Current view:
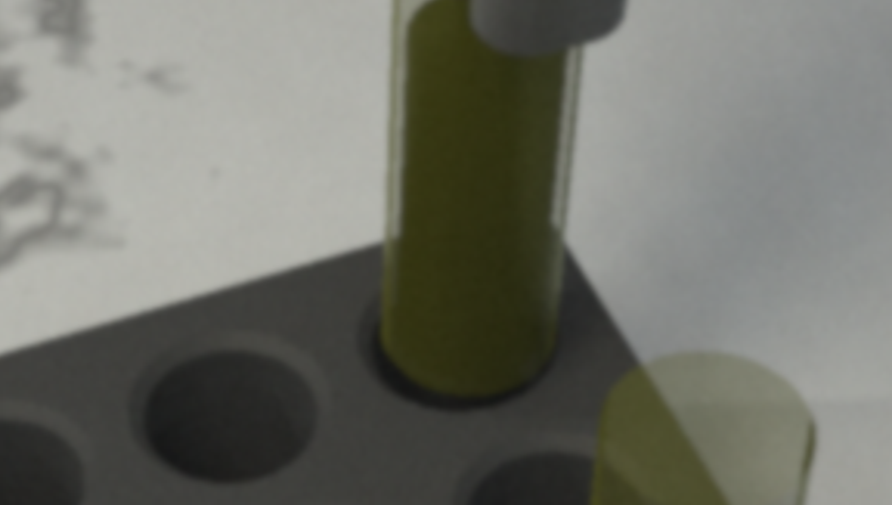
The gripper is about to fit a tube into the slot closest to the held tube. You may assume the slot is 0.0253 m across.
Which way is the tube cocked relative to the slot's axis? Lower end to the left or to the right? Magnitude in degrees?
Left, 1 degree
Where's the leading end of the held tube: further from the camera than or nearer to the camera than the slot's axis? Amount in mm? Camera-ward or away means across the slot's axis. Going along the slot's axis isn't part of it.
Nearer, 3.2 mm
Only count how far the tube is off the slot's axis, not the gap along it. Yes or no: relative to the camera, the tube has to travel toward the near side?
No
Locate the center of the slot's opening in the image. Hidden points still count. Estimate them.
[457, 337]
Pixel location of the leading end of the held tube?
[467, 335]
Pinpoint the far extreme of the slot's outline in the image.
[459, 274]
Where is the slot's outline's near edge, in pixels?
[455, 402]
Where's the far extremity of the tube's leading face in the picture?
[469, 278]
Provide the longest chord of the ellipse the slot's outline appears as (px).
174 px
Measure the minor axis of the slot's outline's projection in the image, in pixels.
128 px
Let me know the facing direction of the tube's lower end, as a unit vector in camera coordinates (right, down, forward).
[0.02, 0.62, 0.78]
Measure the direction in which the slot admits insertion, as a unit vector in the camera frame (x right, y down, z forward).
[0.04, 0.62, 0.78]
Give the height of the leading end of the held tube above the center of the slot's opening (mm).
4.0 mm
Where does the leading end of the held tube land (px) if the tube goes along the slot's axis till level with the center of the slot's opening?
[467, 354]
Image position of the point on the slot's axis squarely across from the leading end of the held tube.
[458, 318]
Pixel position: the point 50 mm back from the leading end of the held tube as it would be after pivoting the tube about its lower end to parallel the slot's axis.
[476, 72]
